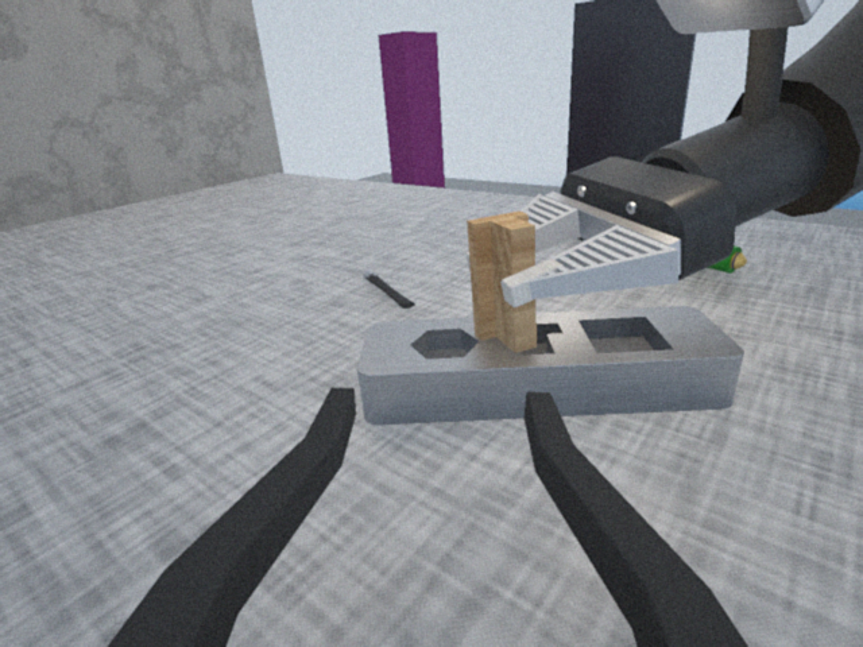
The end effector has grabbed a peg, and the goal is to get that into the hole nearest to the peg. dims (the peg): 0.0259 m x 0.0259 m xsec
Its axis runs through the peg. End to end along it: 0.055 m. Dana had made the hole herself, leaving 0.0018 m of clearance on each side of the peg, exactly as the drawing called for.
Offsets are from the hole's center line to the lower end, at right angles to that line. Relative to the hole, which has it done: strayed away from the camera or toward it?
toward
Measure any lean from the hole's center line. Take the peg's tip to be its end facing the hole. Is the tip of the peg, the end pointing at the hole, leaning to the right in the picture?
Yes
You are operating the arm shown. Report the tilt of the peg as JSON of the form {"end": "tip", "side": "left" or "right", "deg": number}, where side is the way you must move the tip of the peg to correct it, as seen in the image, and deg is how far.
{"end": "tip", "side": "left", "deg": 2}
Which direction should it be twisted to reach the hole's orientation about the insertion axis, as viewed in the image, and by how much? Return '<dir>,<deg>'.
clockwise,21
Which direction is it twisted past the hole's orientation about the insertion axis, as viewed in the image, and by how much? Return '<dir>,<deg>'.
counterclockwise,21
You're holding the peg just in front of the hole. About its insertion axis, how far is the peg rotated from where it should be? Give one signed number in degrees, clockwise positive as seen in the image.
-21°
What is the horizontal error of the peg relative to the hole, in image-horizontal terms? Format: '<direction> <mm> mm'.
left 9.7 mm
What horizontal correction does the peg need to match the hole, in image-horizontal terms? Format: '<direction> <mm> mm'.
right 9.7 mm
